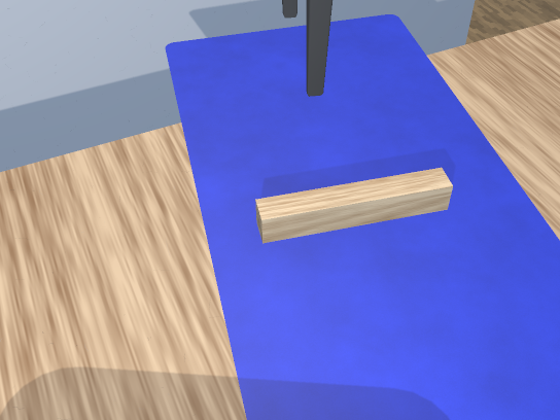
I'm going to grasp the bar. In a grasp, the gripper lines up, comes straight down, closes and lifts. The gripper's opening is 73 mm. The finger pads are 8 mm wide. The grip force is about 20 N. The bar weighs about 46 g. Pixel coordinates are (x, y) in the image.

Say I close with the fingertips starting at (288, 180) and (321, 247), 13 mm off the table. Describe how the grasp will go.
It's held firmly, and lifts cleanly.
